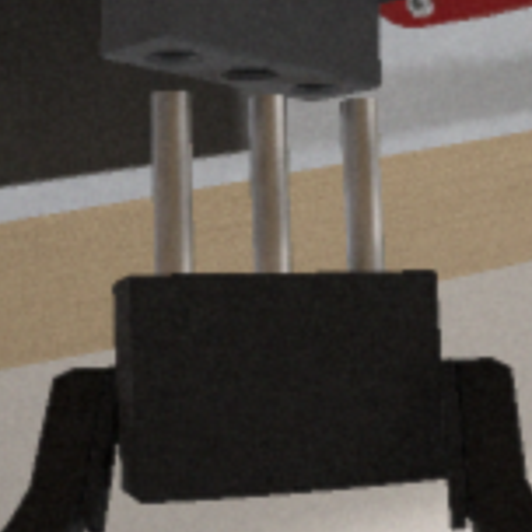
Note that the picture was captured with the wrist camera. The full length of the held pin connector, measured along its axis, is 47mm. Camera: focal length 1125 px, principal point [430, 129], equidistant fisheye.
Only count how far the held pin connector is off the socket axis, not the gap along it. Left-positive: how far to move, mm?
2 mm
